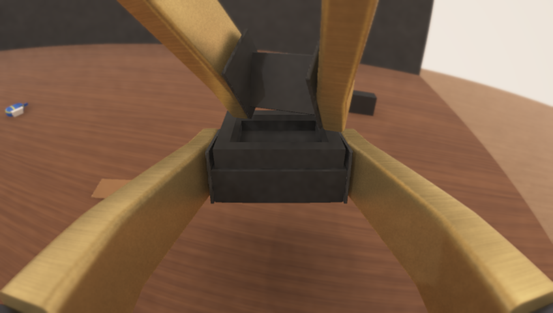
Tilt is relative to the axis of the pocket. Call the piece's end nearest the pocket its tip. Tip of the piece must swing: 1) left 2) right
2

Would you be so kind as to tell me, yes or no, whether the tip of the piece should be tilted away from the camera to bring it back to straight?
Yes

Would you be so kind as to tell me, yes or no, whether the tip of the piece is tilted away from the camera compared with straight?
No

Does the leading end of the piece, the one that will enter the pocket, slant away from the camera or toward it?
toward

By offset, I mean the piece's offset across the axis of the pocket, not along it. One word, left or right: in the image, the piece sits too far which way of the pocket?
right

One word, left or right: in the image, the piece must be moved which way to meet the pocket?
left

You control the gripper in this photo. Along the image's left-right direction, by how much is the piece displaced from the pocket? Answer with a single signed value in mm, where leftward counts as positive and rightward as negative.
-4.3 mm
